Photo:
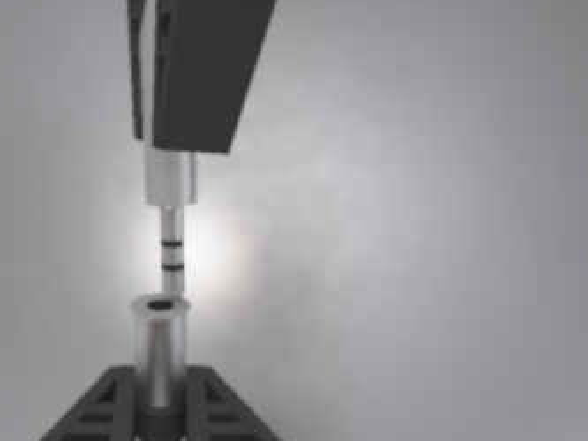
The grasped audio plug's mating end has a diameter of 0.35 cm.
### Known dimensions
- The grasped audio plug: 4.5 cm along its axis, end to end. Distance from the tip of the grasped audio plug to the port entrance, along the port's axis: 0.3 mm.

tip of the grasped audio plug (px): (173, 295)
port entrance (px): (160, 305)
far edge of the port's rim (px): (160, 300)
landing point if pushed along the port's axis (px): (173, 297)
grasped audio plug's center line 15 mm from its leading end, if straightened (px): (174, 198)

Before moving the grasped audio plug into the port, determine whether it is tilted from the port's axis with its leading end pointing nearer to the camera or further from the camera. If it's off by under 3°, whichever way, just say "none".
nearer

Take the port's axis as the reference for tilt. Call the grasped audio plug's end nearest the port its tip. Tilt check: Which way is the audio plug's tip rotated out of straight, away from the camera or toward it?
The tip is rotated 6.6° toward the camera.

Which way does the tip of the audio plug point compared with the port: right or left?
Right

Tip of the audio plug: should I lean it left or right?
Left.

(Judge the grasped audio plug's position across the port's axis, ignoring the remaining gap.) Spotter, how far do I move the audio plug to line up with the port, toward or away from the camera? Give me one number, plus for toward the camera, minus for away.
+3.1 mm

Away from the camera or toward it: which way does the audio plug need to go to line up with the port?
toward

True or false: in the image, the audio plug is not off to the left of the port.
True

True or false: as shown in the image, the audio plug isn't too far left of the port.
True
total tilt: 6.8°
